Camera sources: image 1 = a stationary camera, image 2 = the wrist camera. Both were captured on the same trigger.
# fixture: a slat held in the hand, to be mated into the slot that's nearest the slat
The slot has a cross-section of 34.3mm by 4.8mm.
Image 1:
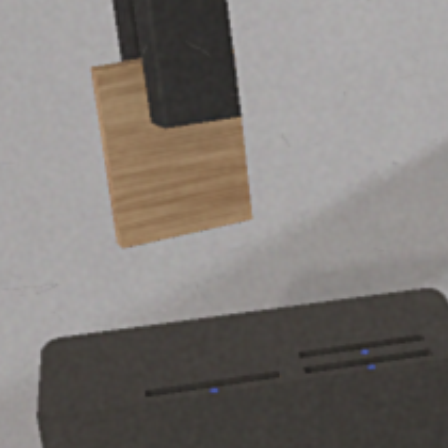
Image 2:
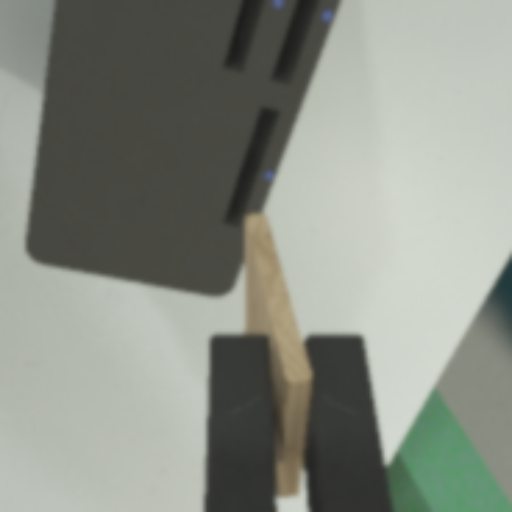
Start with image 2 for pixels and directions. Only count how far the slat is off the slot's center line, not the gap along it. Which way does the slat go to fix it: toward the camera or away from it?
Toward the camera, 1 mm.
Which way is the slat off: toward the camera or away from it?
Away from the camera, 1 mm.
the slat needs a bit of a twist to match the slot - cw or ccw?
cw
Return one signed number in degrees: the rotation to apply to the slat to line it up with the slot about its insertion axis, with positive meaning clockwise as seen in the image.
16.3
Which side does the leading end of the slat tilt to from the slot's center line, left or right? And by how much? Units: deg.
Left, 4.9 degrees
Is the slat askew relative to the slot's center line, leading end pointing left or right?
Left
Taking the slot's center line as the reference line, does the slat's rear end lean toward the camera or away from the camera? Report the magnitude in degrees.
Away, 1.7 degrees
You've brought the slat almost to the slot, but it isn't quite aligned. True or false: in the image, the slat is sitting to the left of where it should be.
True
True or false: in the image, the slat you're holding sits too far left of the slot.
True
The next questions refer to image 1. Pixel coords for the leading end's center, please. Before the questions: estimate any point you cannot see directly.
(186, 231)
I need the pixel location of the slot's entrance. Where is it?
(212, 383)
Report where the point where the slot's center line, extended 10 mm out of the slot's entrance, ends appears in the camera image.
(208, 348)
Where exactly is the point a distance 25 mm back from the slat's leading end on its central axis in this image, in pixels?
(174, 138)
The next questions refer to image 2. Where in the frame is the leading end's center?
(254, 279)
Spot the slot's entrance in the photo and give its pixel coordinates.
(249, 170)
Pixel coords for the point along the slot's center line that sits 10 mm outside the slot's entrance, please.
(252, 192)
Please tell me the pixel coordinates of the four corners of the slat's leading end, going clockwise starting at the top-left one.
(245, 214), (266, 213), (262, 334), (243, 336)
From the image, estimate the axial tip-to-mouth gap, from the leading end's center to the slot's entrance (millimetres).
42 mm
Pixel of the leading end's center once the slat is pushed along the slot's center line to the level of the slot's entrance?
(243, 174)
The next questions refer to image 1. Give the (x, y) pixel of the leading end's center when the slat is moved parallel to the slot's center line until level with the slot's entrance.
(206, 382)
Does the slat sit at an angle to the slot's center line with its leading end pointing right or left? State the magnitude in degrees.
Left, 0.4 degrees
